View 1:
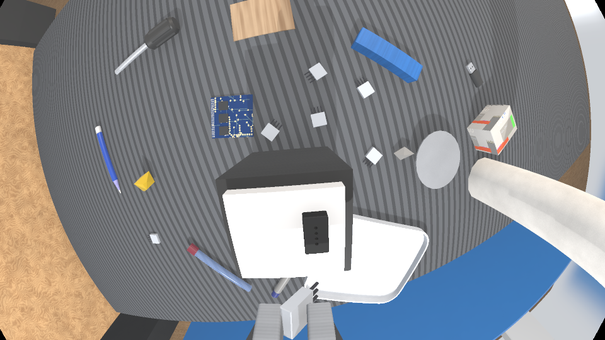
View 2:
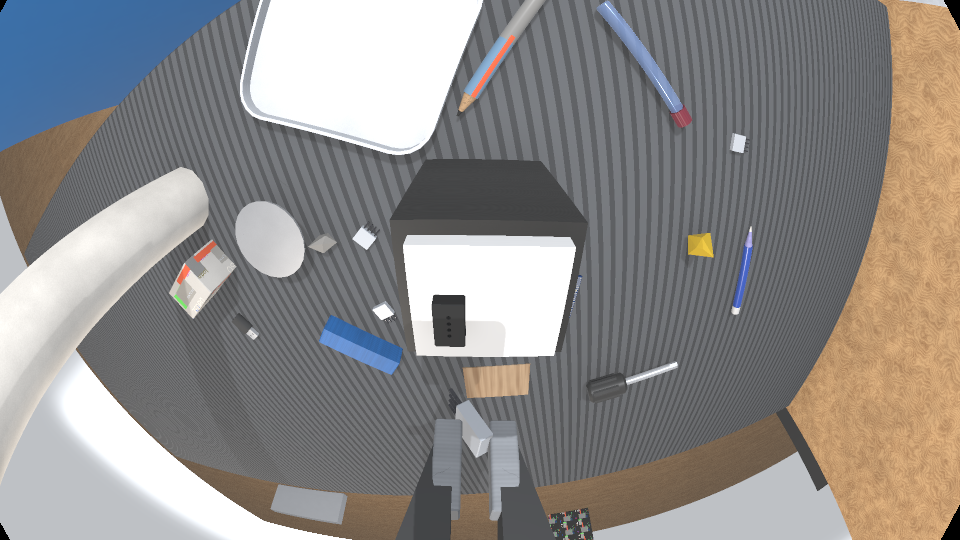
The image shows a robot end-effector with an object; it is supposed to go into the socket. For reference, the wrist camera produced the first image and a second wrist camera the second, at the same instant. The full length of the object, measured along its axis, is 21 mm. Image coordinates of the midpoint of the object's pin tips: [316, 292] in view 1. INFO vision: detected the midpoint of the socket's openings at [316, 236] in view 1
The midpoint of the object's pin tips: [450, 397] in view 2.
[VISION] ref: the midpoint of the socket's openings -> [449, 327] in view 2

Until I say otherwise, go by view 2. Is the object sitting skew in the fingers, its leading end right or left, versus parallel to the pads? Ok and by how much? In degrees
Left, 33 deg
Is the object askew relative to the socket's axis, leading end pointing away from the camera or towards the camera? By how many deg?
Towards, 6 deg
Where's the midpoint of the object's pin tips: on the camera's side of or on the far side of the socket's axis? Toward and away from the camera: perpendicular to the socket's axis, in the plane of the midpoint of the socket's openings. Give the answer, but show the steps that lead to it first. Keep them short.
View 2: leading end at [450, 397], socket at [449, 327]
View 1: leading end at [316, 292], socket at [316, 236]
Let g be the gap along the axis, d the offset away from view 2's camera, and s the offset to the right in view 2
s ≈ 2.5 mm
In view 2 it looks 23.8 mm out along the axis: 0.66 g + 0.75 d - 0.01 s = 23.8
In view 1 it looks 23.5 mm out along the axis: 0.52 g - 0.84 d - 0.15 s = 23.5
Solving: g = 40.2 mm, d = -3.6 mm
Answer: Camera's side
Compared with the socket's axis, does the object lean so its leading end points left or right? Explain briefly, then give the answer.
Leading end at [450, 397]
20 mm back along its center line: [482, 444]
If it were straight, that would be at [447, 448]
The difference has a component of 35.9 px right
At about 3.29 px/mm, that's 35.9 / 3.29 = 10.9 mm
Its tail end leans asin(10.9 / 20) = 33° that way, so its leading end points left
Answer: Left
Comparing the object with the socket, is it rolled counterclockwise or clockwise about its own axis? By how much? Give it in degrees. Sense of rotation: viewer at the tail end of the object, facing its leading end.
Clockwise, 2 deg
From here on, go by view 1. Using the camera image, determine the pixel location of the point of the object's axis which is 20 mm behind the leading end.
[287, 322]
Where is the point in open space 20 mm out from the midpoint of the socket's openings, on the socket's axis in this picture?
[319, 257]
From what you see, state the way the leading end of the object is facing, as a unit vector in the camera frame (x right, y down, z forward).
[0.54, -0.09, 0.84]
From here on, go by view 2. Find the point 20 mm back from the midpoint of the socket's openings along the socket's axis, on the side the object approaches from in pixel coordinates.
[445, 361]
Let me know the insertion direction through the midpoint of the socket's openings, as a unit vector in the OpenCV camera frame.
[0.00, -0.52, 0.86]
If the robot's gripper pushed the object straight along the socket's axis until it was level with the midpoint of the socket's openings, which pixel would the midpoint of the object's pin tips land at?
[455, 321]
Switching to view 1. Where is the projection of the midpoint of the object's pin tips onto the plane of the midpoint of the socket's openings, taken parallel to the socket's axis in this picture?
[311, 241]
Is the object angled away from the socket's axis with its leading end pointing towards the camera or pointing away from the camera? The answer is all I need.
Away
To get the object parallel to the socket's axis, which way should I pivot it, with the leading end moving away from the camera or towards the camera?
Towards
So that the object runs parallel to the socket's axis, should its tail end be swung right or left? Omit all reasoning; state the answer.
Right
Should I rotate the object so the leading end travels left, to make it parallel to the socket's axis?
Yes
